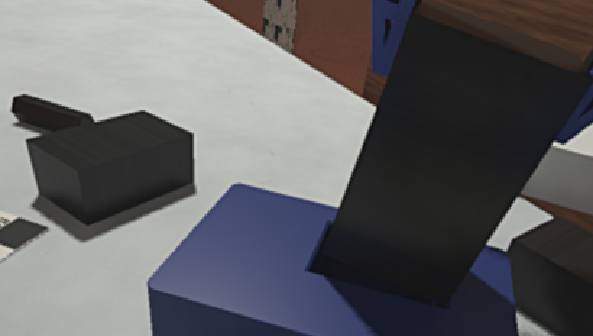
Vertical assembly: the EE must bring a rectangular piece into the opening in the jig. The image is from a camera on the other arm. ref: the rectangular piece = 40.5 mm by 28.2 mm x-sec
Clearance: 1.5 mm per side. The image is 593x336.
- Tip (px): (390, 254)
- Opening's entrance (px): (382, 260)
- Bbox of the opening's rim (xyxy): [308, 221, 449, 307]
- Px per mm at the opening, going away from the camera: 1.7
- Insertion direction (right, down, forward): [-0.12, 0.76, 0.63]
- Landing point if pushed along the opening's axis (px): (388, 262)
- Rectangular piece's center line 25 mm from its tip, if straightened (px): (412, 185)
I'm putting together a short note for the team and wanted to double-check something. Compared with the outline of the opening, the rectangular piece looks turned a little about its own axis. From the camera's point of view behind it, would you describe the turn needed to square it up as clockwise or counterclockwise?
Counterclockwise
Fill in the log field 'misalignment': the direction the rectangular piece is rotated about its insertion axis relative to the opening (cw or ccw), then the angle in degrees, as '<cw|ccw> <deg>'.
cw 2.7
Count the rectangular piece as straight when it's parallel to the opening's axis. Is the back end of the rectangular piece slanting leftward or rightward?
It slants rightward.
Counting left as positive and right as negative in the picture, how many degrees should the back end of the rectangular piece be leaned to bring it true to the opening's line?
8.0°
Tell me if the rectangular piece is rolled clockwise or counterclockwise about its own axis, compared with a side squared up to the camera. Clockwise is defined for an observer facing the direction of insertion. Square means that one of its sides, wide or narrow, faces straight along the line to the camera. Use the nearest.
Counterclockwise
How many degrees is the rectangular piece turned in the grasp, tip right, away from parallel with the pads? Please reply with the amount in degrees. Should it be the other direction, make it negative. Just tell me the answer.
0.0
